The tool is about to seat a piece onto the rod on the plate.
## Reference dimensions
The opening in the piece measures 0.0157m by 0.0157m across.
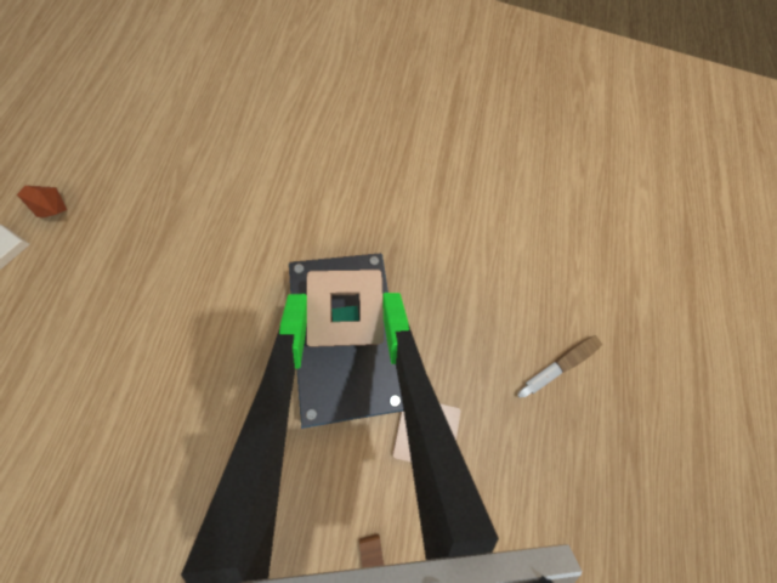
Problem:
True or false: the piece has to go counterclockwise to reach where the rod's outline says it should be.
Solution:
True.
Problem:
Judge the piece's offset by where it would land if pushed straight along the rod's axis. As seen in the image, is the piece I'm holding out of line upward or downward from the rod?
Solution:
upward
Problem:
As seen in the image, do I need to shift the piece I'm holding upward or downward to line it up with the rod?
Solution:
downward
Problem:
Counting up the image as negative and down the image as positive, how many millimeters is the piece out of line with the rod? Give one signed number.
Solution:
-4.8 mm
